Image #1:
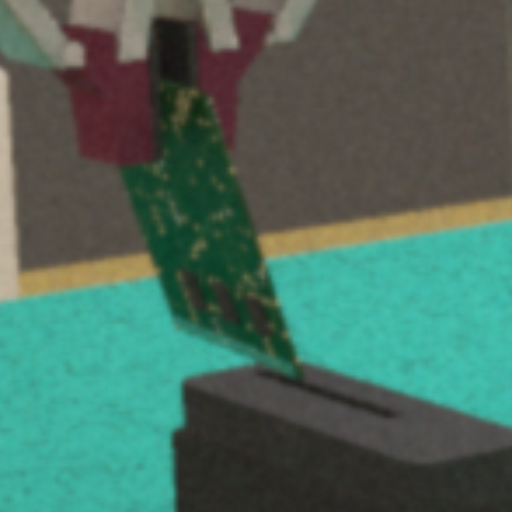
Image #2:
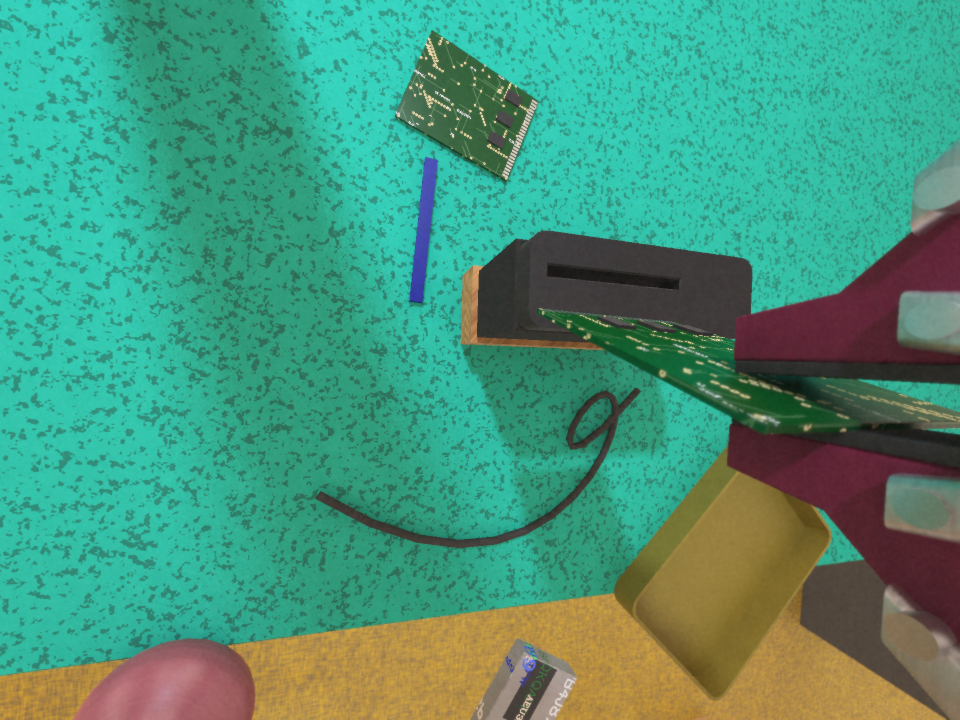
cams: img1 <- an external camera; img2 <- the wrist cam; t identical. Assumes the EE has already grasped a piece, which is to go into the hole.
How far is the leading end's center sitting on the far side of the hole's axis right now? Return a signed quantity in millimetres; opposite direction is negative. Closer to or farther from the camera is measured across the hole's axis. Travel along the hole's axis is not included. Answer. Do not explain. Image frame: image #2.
-14.4
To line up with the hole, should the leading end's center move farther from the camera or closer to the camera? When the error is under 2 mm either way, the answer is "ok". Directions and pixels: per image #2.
Farther
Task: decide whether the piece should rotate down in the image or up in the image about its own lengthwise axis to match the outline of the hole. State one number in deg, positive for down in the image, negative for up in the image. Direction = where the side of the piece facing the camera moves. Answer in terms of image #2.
1.3
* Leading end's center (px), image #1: (238, 352)
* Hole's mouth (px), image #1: (324, 392)
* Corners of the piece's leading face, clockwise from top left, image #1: (177, 329), (182, 326), (303, 376), (297, 379)
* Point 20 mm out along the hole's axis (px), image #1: (321, 306)
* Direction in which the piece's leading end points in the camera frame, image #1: [0.28, 0.88, 0.39]
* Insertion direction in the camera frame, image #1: [0.03, 0.98, 0.19]
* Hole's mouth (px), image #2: (618, 277)
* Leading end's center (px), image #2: (610, 317)
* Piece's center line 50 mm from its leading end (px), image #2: (761, 376)
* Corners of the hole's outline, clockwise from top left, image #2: (548, 264), (680, 279), (680, 289), (548, 275)
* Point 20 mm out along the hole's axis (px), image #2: (660, 264)
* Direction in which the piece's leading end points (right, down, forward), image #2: [-0.28, -0.36, 0.89]
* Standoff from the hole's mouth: 10.3 mm
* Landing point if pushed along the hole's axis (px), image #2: (592, 320)
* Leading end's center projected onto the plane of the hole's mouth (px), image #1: (240, 396)
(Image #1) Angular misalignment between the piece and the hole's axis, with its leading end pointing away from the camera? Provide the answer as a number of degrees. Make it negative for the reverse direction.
12.1
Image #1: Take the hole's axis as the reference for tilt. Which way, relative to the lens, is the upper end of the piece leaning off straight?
Toward the lens
